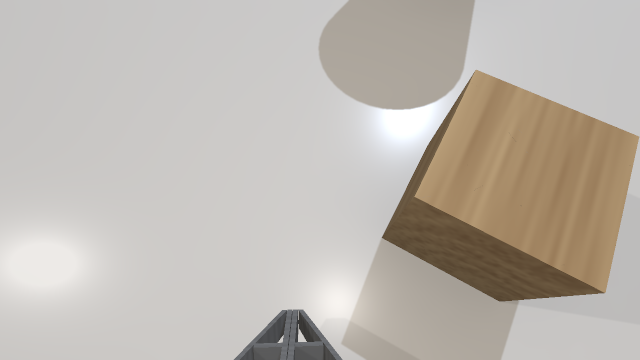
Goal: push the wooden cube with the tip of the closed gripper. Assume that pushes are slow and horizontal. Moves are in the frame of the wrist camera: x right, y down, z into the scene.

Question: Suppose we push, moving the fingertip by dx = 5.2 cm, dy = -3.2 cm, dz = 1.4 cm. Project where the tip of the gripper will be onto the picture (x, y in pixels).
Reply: [441, 213]

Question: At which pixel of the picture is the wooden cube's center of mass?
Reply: [488, 195]

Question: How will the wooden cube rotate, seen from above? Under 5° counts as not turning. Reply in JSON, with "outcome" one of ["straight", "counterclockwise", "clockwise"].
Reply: {"outcome": "clockwise"}
